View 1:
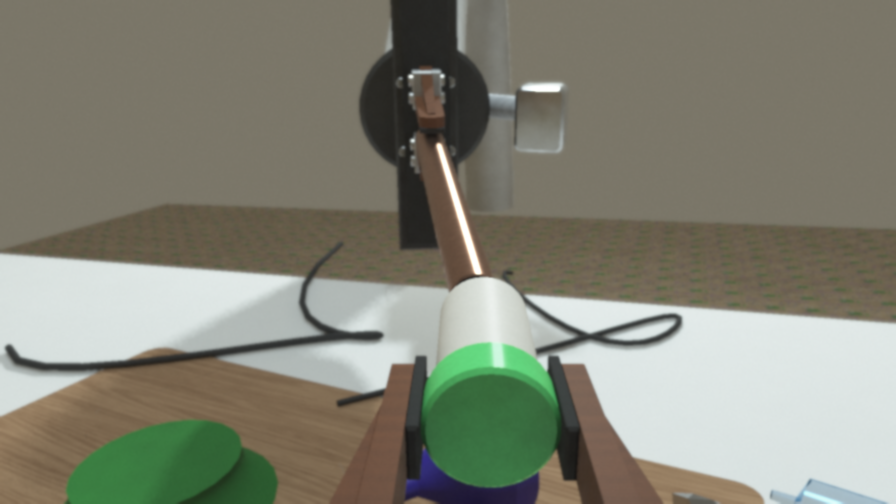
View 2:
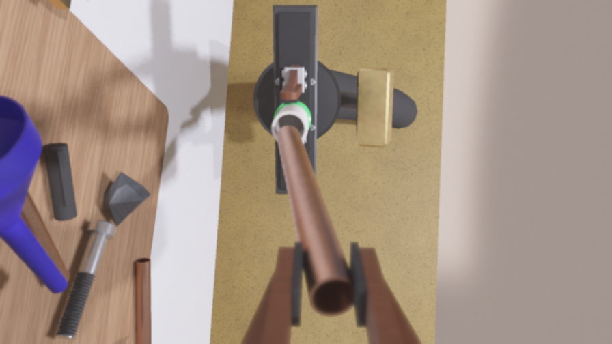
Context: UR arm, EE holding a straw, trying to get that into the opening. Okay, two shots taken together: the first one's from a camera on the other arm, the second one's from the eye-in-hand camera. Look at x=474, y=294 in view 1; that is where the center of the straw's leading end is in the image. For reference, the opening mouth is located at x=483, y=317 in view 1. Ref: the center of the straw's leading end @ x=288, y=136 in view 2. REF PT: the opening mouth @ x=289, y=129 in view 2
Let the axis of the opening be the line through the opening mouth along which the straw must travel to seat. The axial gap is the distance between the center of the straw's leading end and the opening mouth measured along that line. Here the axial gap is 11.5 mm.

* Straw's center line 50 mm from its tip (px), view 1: x=449, y=208
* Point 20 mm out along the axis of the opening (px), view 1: x=481, y=281
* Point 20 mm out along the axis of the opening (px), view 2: x=287, y=136
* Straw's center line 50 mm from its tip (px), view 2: x=300, y=178
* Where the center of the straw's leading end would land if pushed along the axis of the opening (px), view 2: x=289, y=132
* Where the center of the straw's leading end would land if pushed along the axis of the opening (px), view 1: x=475, y=316

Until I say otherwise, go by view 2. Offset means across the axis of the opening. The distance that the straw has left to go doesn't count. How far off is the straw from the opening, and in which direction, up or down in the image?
1.7 mm down

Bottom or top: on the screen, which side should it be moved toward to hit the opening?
top

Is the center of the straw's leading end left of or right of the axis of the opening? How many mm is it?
Right, 0.1 mm

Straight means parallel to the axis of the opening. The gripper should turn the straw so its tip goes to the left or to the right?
So the tip goes to the right.

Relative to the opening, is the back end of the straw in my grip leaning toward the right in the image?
Yes

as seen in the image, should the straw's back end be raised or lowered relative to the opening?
it should be raised.

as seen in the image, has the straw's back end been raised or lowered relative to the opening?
it's been lowered.
